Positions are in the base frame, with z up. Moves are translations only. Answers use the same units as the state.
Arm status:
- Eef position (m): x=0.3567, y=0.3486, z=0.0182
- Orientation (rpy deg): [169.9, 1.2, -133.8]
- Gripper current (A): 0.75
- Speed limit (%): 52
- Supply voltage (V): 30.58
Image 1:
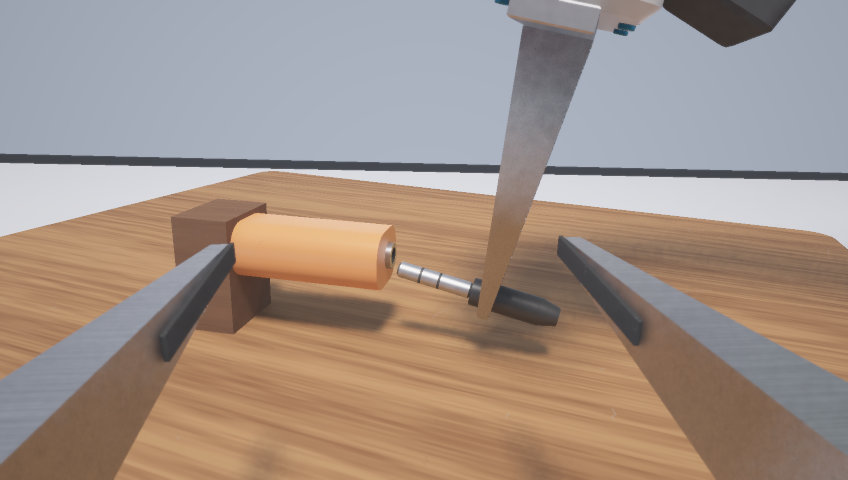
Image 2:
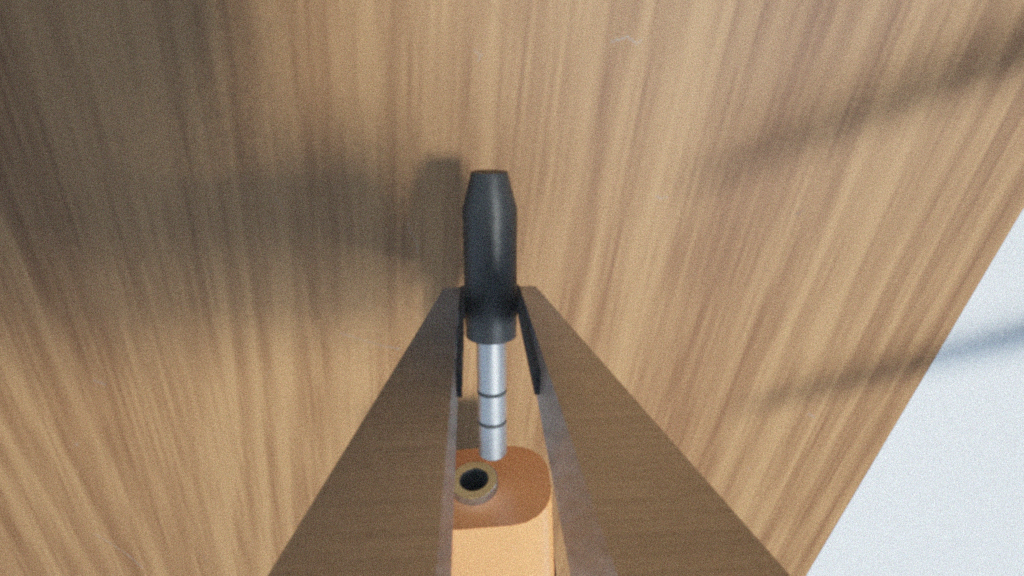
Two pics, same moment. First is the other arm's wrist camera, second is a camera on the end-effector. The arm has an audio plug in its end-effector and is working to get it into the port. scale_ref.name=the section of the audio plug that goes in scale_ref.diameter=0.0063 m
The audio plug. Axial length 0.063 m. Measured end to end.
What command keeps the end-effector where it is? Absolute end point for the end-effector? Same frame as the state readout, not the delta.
x=0.3567, y=0.3486, z=0.0182
